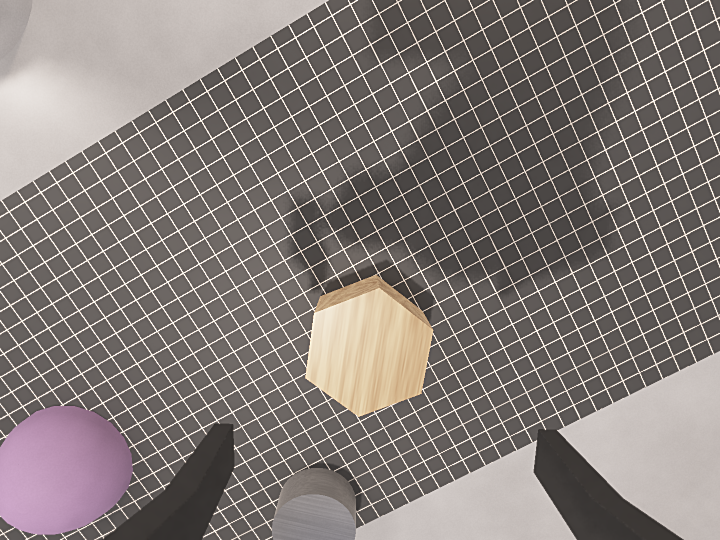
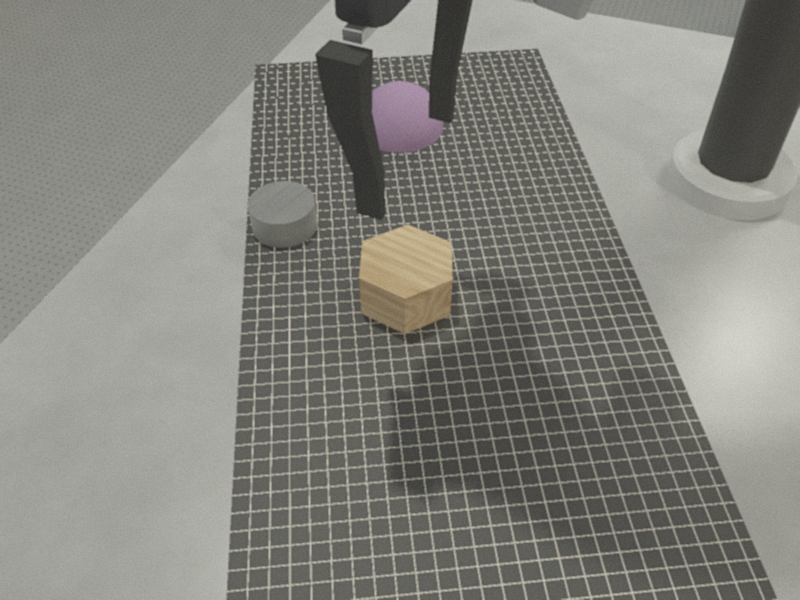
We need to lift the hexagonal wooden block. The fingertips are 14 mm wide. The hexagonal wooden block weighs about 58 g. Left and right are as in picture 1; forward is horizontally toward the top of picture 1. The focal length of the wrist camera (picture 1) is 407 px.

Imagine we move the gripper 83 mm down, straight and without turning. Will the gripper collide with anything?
No.
